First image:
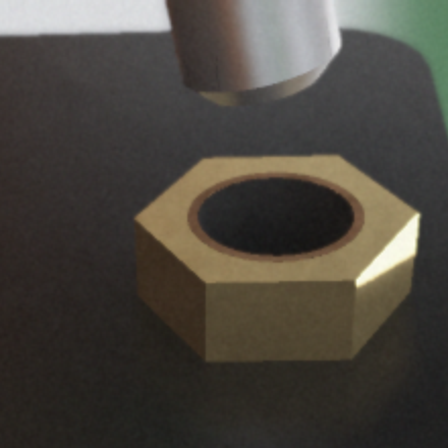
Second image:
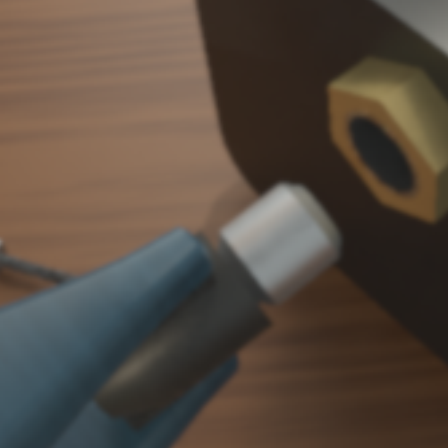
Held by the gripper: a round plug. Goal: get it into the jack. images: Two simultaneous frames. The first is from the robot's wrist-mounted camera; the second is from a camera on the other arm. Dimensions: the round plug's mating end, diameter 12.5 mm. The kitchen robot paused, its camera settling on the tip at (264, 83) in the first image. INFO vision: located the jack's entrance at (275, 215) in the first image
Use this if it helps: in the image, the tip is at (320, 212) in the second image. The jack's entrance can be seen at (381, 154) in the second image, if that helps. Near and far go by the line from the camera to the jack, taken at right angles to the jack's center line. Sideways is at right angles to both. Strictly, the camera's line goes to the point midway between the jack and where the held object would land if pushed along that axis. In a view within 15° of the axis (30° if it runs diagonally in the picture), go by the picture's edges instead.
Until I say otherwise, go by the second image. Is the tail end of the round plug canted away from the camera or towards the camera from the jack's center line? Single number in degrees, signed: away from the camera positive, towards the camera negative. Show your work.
If it were straight, the round plug would be seen about 71° from end-on
It's seen about 84° from end-on
Its tail end leans 84 - 71 = 13° away from the camera, so its tip points towards the camera
=> 13
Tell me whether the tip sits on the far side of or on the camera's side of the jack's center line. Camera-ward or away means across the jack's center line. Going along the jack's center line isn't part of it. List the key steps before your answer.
The second image: tip at (320, 212), jack at (381, 154)
The first image: tip at (264, 83), jack at (275, 215)
Let g be the gap along the axis, d the offset away from the second image's camera, and s the offset downward in the second image
s ≈ 1.0 mm
In the second image it looks 11.2 mm out along the axis: 0.91 g + 0.41 d = 11.2
In the first image it looks -1.2 mm across the axis (right is positive): -0.91 d - 0.41 s = -1.2
Solving: g = 11.9 mm, d = 0.9 mm
=> Far side
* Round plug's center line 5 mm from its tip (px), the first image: (252, 20)
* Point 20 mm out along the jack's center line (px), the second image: (271, 242)
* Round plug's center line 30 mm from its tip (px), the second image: (141, 349)
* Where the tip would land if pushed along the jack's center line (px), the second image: (383, 162)
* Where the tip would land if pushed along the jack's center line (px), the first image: (261, 218)
